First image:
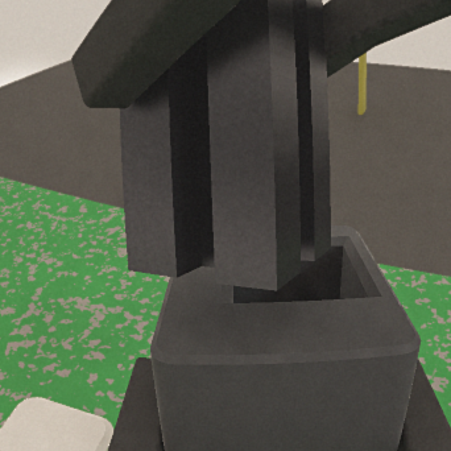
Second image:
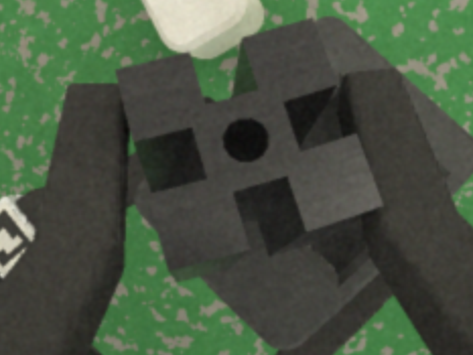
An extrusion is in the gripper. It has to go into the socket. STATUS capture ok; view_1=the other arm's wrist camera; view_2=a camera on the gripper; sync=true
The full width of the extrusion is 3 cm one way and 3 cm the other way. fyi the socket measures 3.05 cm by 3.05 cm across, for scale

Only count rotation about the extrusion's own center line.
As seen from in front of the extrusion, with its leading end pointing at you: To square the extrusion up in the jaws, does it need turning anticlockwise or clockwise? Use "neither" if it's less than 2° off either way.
Anticlockwise
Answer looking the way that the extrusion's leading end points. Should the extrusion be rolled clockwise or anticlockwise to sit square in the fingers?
Clockwise
